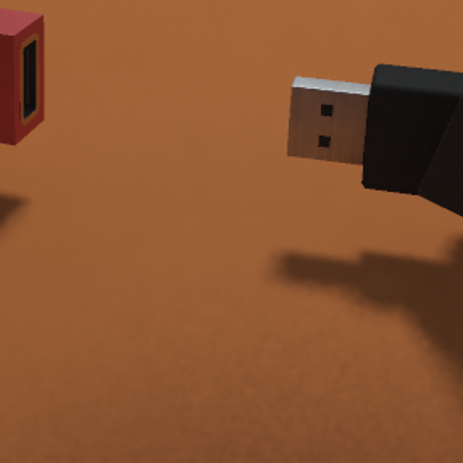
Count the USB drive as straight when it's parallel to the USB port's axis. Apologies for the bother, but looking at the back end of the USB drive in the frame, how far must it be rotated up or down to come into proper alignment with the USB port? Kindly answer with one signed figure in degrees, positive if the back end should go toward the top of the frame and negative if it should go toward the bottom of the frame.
-2°

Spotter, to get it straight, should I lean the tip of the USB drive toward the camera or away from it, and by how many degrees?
Away from the camera, 6°

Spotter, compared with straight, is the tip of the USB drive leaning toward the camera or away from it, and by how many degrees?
Toward the camera, 6°

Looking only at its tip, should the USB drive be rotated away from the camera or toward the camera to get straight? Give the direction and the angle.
Away from the camera, 6°

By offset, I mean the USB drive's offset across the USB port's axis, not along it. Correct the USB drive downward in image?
Yes

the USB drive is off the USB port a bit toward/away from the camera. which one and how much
away, 4.6 mm

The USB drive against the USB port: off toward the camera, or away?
away
